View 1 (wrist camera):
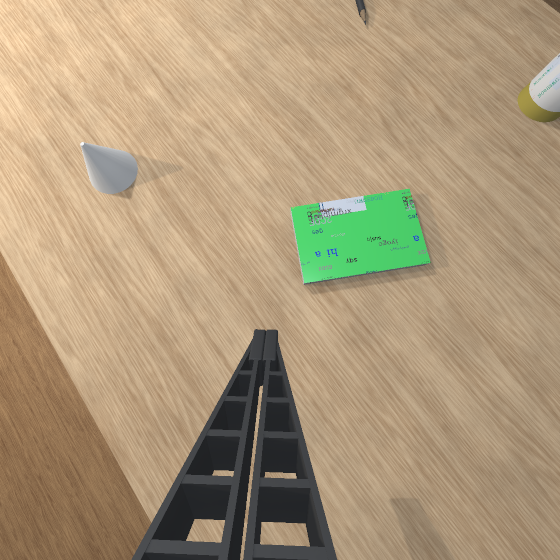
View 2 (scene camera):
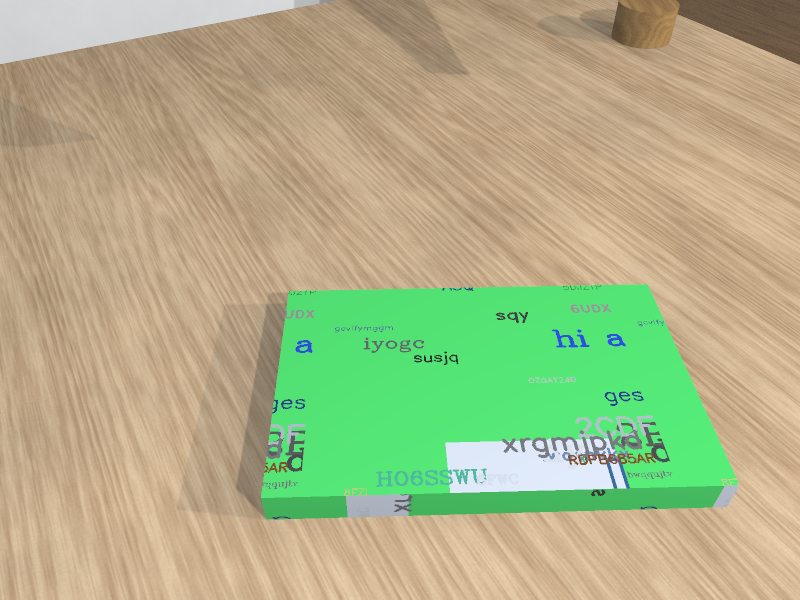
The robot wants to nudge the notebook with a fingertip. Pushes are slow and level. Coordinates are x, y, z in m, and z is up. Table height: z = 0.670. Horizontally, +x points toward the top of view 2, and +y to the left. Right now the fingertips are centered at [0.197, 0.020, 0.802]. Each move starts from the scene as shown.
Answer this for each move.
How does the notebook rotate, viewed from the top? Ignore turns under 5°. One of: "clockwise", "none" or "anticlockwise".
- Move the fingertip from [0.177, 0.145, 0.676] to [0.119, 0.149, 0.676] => anticlockwise
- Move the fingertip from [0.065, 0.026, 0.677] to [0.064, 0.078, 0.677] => clockwise
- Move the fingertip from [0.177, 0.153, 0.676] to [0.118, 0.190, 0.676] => anticlockwise
